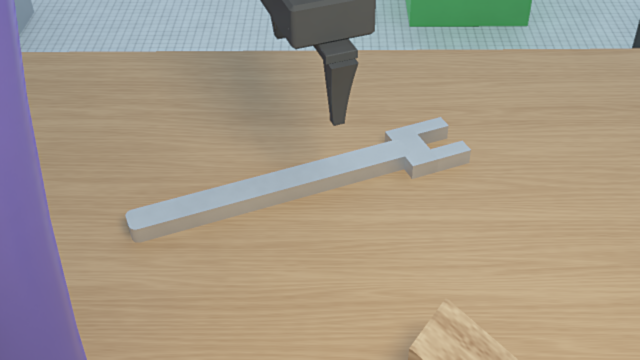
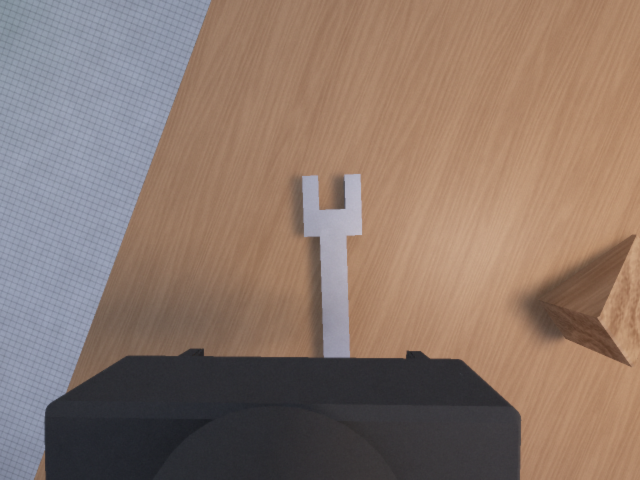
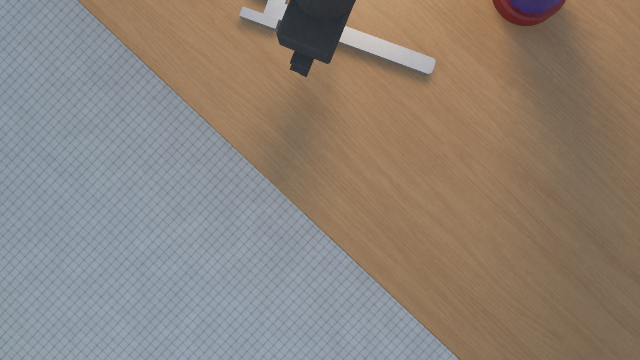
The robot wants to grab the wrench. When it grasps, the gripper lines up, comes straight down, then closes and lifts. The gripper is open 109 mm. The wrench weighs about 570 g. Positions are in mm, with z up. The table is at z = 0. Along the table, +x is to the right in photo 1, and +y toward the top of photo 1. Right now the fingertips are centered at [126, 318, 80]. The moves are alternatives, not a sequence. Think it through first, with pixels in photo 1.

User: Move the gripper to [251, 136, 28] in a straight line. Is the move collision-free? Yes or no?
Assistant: Path of the gripper's tip: [306, 76] to [534, 334]
Height above the table: 80 mm to 28 mm
Nothing is in the way.
Answer: Yes

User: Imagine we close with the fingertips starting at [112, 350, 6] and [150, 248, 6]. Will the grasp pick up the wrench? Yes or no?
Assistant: Open fingertips: [291, 136] and [342, 226]
Their height above the table: 6 mm
Way in: clear.
The fingers overlap it by 7 mm from their tips.
Width at the pads: 20 mm
Once gripped, the pads press on it head-on.
Weight: about 570 g
Center of mass: [316, 176], 2 mm horizontally from the middle of where it's gripped
The pads can hold that.
Answer: Yes

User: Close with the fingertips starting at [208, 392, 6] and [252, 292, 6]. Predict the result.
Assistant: Open fingertips: [410, 104] and [484, 182]
Their height above the table: 6 mm
Way in: clear.
The fingers overlap it by 7 mm from their tips.
Width at the pads: 45 mm
Once gripped, the pads press on it head-on.
Weight: about 570 g
Center of mass: [316, 176], 107 mm horizontally from the middle of where it's gripped
That's more twist than the pads can resist.
Answer: It swings in the fingers, since they grip too far from its center of mass.

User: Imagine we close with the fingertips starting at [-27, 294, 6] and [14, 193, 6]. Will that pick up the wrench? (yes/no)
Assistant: Open fingertips: [95, 185] and [125, 289]
Their height above the table: 6 mm
Way in: clear.
Between the pads: nothing. They close 9 mm to the side of it.
Answer: no
